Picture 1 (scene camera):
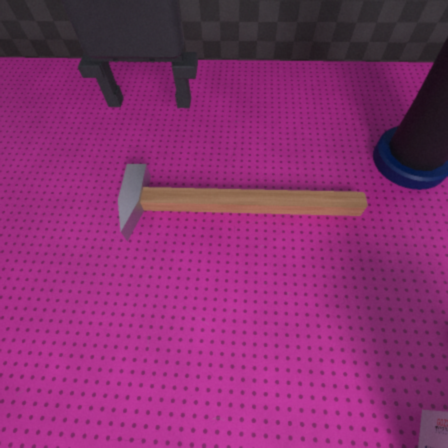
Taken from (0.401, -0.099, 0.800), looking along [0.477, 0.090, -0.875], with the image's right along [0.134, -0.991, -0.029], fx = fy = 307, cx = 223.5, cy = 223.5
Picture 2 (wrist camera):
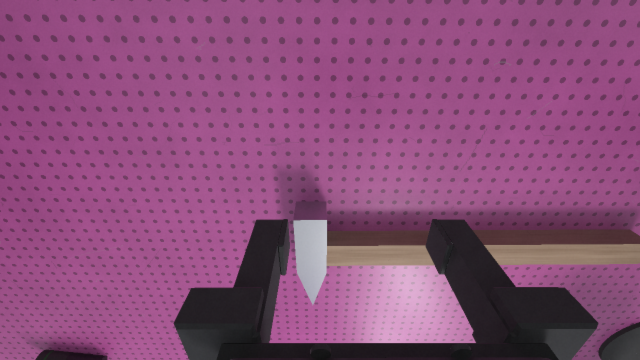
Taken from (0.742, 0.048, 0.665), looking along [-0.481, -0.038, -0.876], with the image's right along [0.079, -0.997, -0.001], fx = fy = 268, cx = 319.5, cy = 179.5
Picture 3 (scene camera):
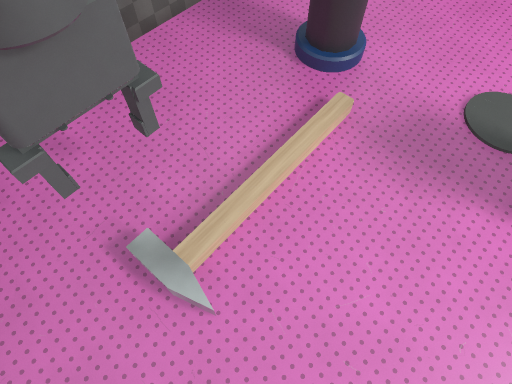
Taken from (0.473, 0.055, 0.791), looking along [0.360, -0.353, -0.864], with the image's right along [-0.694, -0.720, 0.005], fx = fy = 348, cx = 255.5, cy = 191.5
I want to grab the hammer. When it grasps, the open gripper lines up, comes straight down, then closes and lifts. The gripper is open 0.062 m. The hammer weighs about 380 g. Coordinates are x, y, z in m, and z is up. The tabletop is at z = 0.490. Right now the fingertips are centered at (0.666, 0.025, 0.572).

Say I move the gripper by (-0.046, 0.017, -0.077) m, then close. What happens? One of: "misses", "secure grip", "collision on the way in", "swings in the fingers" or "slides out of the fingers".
secure grip

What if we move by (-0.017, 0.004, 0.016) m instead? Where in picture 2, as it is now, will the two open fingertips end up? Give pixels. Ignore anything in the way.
(274, 286) and (420, 286)

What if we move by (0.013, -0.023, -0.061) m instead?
(337, 155) and (436, 155)

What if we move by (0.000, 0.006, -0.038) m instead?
(285, 188) and (393, 188)

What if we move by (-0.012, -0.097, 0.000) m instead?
(489, 265) and (618, 265)

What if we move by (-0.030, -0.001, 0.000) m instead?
(289, 279) and (414, 279)

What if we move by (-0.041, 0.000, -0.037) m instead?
(293, 245) and (390, 245)

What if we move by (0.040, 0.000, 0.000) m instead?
(291, 150) and (457, 149)

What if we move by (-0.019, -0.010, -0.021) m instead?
(310, 235) and (423, 235)
